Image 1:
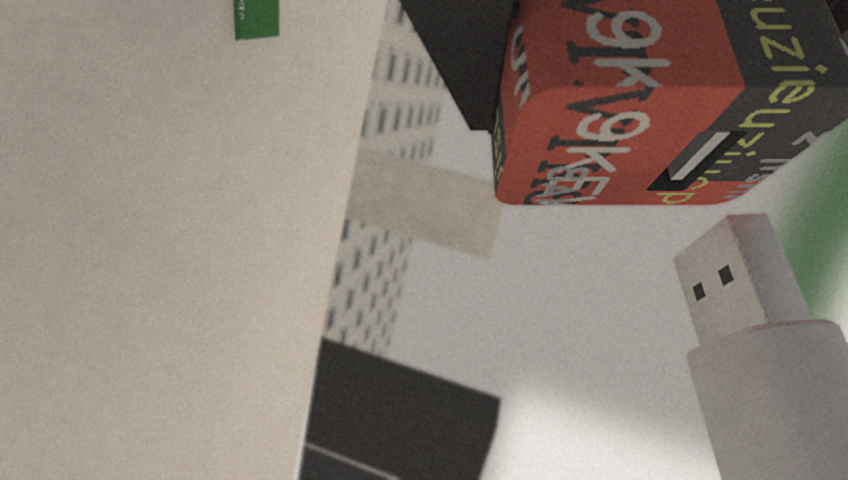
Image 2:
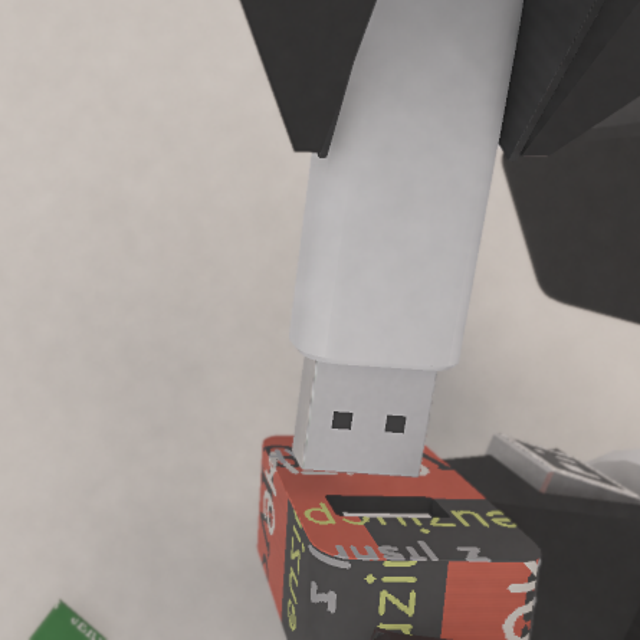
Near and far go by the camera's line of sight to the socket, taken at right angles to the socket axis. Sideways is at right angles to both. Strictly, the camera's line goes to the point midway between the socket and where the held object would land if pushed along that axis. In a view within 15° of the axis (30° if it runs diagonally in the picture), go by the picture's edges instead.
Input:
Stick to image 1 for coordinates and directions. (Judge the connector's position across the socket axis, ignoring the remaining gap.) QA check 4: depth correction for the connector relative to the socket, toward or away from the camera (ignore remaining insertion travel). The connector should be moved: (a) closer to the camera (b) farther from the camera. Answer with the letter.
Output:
a

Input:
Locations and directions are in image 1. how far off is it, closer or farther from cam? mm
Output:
farther, 6.9 mm

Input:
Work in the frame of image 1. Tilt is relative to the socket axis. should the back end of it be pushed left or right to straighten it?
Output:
left

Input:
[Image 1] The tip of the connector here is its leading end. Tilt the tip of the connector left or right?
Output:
Right
